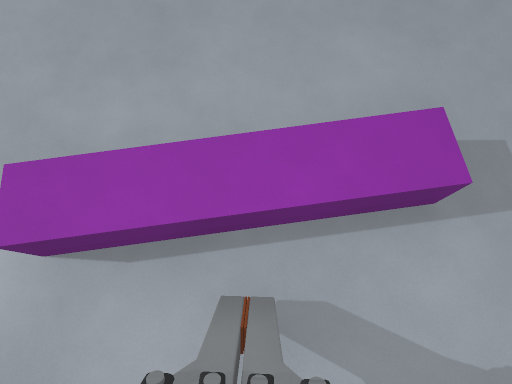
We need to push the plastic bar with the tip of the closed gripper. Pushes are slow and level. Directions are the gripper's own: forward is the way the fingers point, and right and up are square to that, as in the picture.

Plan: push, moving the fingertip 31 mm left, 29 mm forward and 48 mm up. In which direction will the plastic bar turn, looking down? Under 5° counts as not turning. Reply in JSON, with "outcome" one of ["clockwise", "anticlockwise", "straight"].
{"outcome": "clockwise"}

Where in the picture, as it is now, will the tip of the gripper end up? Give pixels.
(186, 178)

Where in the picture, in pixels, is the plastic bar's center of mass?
(233, 185)

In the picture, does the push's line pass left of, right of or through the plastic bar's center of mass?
Left of it
